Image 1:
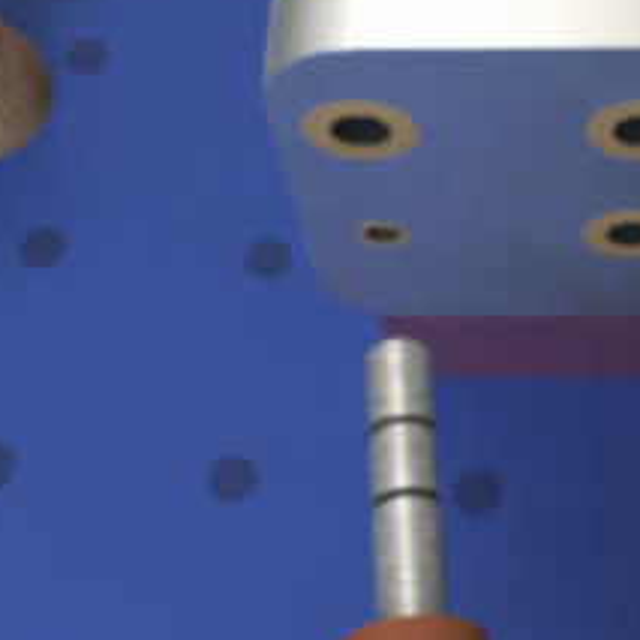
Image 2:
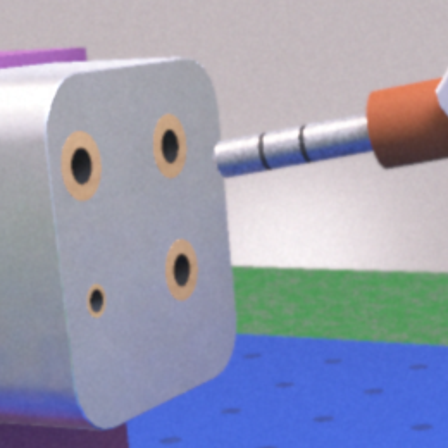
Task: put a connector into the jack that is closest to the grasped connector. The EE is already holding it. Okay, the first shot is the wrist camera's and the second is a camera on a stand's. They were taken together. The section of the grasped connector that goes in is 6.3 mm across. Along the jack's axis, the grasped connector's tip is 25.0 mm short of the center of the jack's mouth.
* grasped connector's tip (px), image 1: (397, 349)
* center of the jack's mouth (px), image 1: (360, 130)
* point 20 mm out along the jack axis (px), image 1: (348, 303)
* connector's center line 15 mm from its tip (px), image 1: (405, 487)
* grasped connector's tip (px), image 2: (218, 160)
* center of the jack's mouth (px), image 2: (81, 166)
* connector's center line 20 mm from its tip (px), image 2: (325, 140)
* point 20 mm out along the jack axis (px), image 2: (178, 165)
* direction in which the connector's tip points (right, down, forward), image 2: [-0.93, 0.10, 0.35]
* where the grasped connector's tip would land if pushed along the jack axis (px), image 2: (97, 162)
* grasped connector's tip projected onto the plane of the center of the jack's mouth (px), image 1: (408, 130)
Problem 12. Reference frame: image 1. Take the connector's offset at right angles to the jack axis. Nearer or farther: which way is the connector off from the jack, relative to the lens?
Nearer
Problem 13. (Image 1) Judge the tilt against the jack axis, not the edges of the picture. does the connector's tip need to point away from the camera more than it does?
no
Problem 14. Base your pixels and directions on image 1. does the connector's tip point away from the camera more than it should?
yes
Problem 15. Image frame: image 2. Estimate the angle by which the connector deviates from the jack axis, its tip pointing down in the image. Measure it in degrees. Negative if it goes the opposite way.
9.0
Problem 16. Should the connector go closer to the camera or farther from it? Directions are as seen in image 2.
Closer
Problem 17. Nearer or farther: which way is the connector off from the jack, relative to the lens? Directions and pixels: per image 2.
Farther
